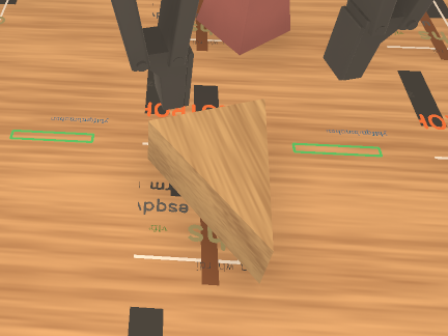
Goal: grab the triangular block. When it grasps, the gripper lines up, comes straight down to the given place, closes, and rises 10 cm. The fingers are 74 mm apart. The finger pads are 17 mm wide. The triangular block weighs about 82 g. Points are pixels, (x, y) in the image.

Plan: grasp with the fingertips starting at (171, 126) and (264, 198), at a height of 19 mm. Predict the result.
A finger hits the triangular block on the way in.
